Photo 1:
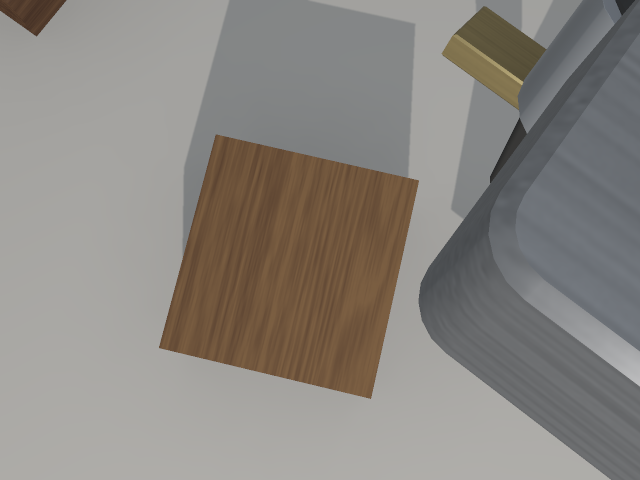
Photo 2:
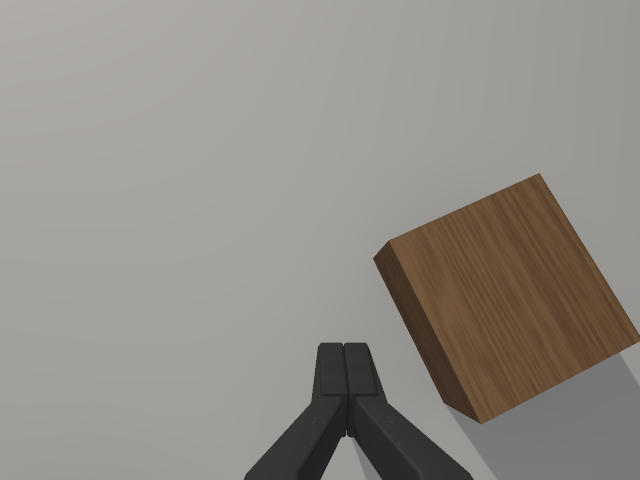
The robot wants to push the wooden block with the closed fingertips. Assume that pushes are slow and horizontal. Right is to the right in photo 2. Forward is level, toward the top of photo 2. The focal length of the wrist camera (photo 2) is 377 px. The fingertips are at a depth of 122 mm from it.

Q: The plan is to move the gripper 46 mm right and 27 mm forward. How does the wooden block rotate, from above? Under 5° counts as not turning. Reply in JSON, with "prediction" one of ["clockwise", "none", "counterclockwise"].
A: {"prediction": "clockwise"}

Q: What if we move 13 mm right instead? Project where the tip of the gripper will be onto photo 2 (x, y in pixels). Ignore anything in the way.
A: [383, 362]
